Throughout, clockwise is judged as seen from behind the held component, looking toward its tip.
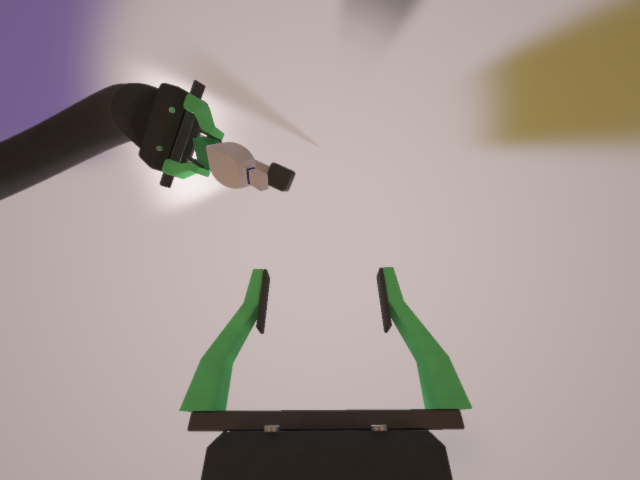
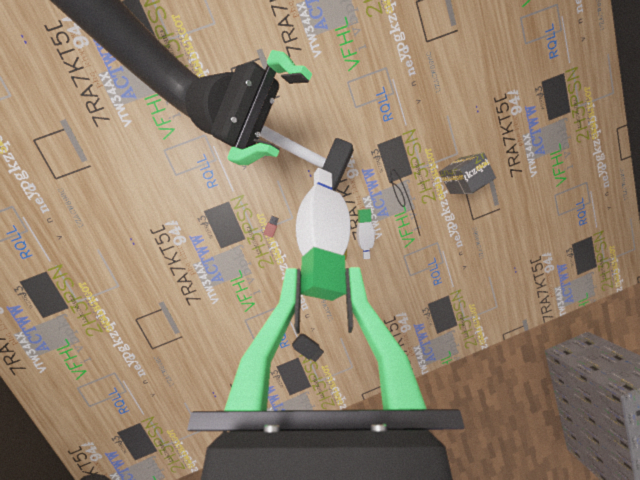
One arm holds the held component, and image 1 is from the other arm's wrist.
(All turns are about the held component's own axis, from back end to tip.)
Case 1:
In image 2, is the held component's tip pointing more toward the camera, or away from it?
away
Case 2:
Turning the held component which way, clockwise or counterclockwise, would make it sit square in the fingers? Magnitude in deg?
counterclockwise, 31.3°
